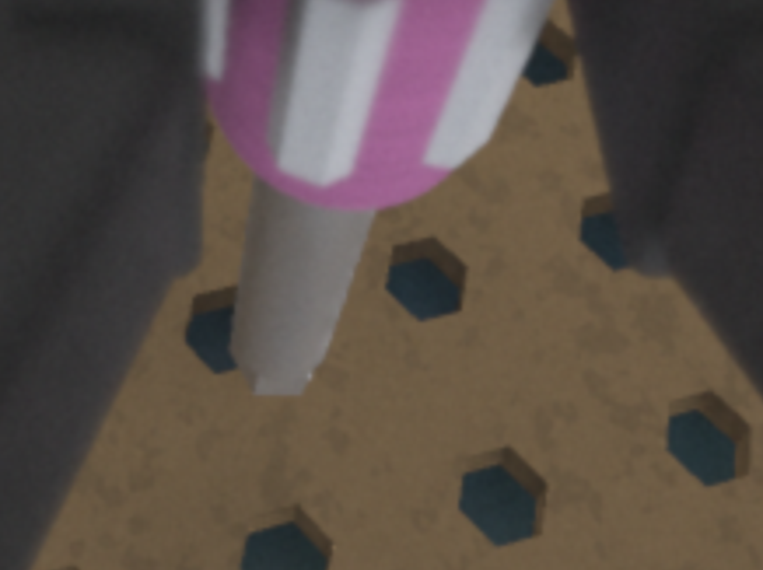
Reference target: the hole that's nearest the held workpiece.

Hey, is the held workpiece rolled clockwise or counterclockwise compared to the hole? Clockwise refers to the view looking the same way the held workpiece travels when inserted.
clockwise
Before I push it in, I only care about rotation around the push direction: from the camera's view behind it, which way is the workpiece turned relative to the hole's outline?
Clockwise
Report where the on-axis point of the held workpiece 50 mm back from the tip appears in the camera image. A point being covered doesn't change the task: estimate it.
[310, 207]
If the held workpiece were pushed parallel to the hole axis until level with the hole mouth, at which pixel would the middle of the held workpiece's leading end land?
[266, 395]
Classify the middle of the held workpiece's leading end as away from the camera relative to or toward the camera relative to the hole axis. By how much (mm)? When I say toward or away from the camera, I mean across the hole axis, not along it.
toward, 5.6 mm
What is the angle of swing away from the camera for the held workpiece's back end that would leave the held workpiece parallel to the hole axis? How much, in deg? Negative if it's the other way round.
7
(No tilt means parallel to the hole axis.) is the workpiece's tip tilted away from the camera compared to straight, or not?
yes
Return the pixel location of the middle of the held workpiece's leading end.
[275, 351]
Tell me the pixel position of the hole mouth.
[226, 328]
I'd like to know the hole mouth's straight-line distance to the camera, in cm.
20.4 cm
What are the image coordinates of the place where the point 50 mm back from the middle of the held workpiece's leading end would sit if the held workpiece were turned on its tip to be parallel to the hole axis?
[324, 125]
